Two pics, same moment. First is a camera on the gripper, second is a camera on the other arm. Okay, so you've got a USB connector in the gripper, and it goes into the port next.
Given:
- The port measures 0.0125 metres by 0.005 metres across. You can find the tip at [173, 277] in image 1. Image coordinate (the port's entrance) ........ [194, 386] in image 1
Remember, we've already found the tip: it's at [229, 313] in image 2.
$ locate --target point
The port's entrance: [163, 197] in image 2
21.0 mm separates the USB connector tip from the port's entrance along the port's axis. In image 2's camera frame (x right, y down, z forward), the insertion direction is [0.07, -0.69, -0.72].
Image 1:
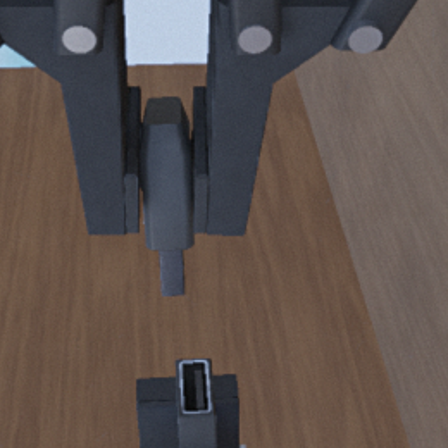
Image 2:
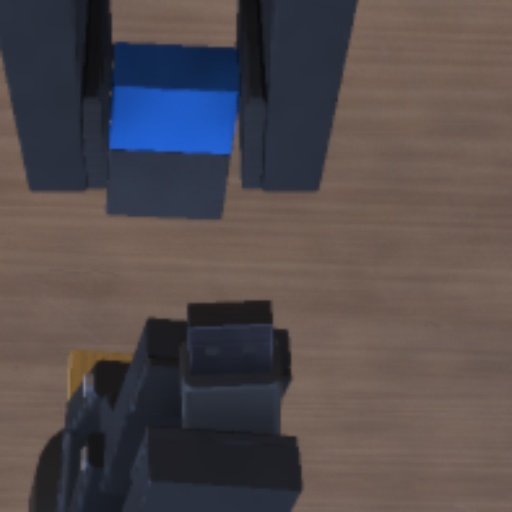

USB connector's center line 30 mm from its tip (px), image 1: [165, 147]
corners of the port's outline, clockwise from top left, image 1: [181, 362], [205, 361], [209, 411], [183, 412]
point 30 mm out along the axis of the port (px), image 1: [190, 282]
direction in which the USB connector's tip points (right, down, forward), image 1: [0.06, 0.83, 0.55]
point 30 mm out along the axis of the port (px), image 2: [151, 328]
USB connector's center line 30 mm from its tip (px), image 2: [231, 426]
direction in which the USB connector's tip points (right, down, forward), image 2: [-0.04, -0.69, -0.72]
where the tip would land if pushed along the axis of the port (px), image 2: [245, 219]
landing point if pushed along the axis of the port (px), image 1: [177, 347]

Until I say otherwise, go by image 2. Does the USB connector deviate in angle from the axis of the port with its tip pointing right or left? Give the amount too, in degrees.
left, 6 deg

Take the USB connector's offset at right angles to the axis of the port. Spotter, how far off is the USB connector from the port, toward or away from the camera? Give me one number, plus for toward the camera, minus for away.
+1.9 mm

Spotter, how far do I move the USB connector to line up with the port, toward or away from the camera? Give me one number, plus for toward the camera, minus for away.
-1.9 mm
